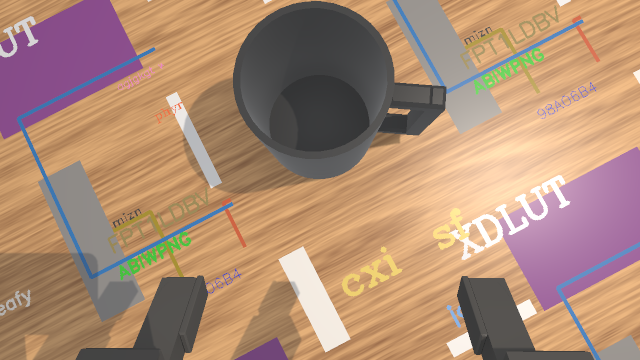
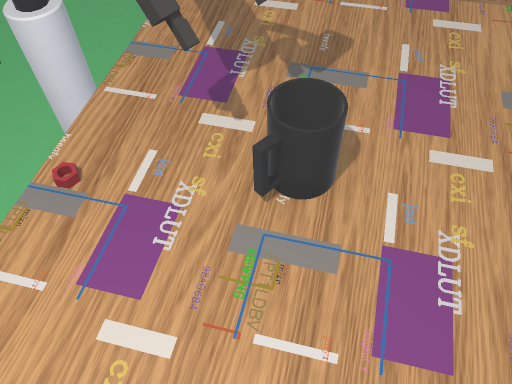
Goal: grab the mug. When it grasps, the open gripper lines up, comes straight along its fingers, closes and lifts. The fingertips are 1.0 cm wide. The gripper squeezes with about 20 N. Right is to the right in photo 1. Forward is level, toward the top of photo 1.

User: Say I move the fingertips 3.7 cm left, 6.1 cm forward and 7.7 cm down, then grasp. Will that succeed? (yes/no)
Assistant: no
